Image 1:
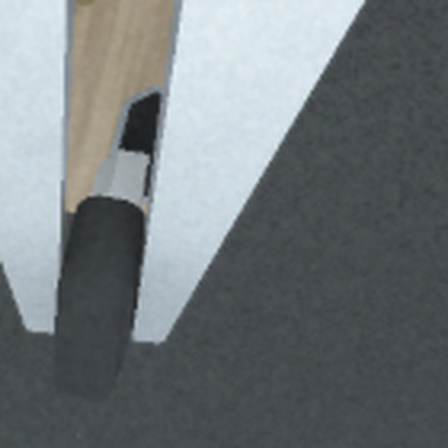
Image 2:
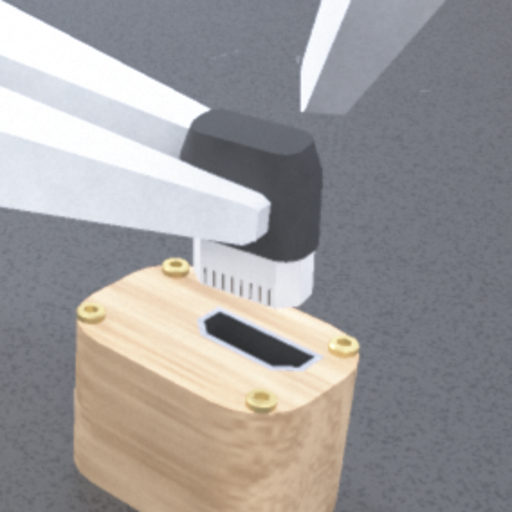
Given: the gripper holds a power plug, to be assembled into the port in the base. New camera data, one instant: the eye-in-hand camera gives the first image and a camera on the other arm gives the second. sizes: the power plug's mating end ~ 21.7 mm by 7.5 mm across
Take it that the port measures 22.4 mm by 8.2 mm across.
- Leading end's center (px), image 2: [247, 286]
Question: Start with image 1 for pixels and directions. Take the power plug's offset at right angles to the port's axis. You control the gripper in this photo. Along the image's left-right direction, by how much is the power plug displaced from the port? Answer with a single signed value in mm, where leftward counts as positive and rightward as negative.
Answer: +3.3 mm
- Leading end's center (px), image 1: [119, 201]
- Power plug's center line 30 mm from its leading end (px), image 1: [85, 351]
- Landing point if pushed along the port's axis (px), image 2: [241, 348]
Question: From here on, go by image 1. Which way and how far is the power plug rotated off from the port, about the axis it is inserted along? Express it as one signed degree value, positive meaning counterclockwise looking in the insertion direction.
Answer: +8°
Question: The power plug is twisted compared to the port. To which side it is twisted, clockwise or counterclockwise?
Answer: Counterclockwise
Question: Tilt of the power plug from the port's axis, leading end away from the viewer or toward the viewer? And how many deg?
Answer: Away, 1°
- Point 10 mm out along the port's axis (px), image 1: [140, 191]
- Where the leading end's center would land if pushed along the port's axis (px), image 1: [124, 140]
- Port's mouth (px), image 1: [144, 145]
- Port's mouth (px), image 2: [253, 341]
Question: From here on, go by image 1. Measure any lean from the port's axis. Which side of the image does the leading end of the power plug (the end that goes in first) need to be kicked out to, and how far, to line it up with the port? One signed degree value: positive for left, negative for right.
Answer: 6°
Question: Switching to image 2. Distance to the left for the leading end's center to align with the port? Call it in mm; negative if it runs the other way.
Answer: -2.0
